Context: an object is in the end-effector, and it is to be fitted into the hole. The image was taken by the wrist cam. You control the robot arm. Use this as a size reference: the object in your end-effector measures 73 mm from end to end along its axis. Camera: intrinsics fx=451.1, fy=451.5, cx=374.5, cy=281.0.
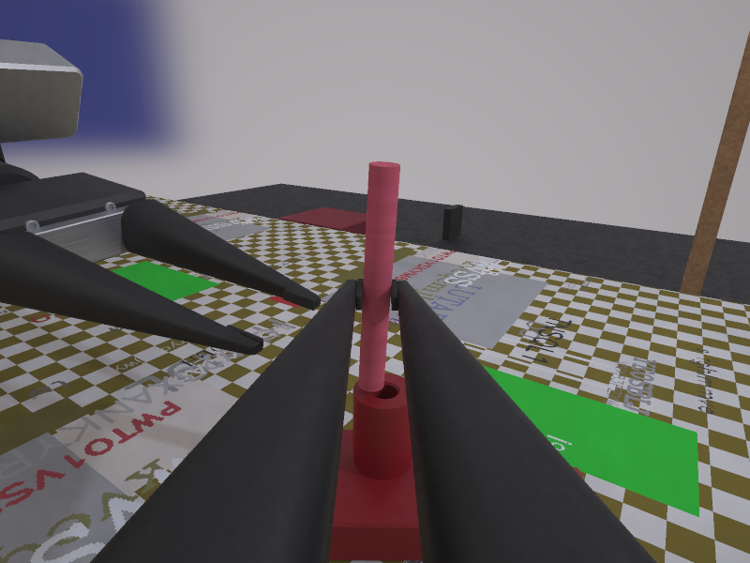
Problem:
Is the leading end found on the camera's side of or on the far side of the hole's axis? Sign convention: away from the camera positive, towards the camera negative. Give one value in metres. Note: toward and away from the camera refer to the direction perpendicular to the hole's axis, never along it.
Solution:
0.0000

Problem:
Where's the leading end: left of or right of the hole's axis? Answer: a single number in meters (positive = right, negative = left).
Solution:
-0.0045

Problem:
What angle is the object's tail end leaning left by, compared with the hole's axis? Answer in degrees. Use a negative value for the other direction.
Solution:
-2

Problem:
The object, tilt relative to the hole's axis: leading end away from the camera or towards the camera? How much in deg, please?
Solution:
Away, 3°
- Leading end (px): (371, 383)
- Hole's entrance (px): (384, 389)
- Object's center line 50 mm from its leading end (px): (379, 242)
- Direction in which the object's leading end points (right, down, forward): [-0.05, 0.91, 0.40]
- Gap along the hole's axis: 0.0022 m
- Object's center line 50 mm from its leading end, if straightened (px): (373, 239)
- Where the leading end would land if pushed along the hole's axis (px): (371, 389)
